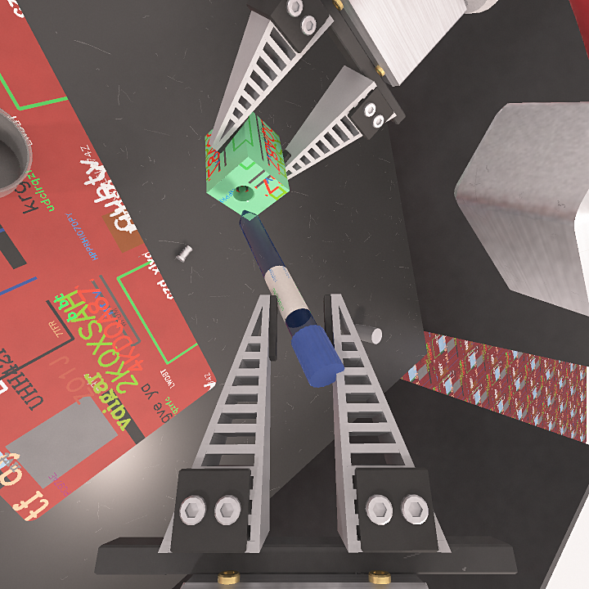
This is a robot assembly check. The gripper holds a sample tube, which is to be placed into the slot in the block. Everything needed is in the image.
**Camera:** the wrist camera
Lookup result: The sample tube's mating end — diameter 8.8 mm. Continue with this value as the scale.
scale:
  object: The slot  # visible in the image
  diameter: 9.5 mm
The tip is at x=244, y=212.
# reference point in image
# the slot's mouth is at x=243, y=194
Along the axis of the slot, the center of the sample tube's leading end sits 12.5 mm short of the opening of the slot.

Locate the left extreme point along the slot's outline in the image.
x=232, y=195

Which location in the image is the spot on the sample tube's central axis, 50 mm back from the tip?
x=282, y=287

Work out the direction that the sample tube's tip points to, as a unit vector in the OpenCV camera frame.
[-0.35, -0.67, 0.65]

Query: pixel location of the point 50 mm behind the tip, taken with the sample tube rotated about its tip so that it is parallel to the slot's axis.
x=254, y=311

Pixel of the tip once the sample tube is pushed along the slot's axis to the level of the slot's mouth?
x=242, y=192

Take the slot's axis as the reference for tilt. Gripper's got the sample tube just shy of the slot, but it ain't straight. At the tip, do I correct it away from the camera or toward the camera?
Toward

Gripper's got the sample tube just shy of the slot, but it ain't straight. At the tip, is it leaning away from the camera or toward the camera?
Away

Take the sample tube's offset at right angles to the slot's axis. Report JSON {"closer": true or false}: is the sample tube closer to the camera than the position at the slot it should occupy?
{"closer": true}

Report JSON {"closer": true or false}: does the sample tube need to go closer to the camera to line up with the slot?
{"closer": false}

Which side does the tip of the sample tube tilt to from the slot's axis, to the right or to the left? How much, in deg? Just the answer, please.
Left, 12 degrees

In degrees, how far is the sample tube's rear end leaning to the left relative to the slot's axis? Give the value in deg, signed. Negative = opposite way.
-12

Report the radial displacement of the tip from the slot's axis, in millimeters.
1.5 mm
